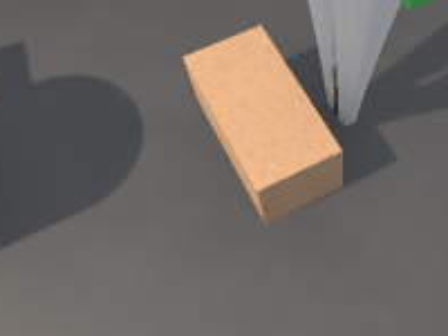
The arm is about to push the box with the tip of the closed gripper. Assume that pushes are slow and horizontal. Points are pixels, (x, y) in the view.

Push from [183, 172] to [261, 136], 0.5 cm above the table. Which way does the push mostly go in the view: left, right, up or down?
right

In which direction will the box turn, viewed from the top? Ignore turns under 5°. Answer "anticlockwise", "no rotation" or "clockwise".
no rotation
